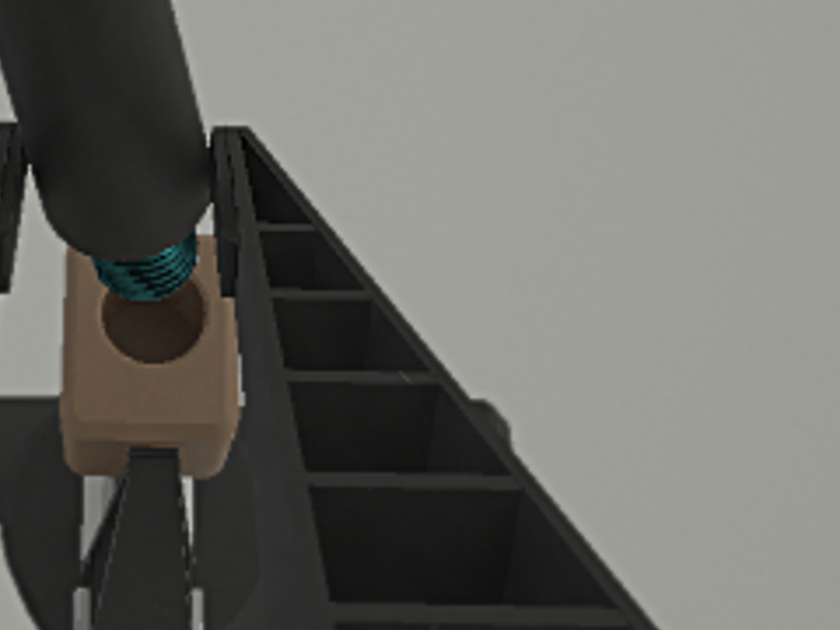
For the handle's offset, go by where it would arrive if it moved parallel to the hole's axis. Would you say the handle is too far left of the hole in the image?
Yes
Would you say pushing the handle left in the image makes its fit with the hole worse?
Yes
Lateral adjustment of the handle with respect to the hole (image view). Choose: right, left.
Right
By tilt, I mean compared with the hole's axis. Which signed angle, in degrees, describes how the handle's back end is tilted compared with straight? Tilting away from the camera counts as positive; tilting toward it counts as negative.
+7.1°
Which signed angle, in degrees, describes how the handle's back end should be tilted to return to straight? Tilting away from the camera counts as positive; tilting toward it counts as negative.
-7.1°
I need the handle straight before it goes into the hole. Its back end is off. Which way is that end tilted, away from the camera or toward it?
Away from the camera.
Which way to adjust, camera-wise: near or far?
Near.
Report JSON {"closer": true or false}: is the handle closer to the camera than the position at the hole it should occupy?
{"closer": false}
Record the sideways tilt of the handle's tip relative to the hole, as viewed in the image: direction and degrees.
Right, 9.5°
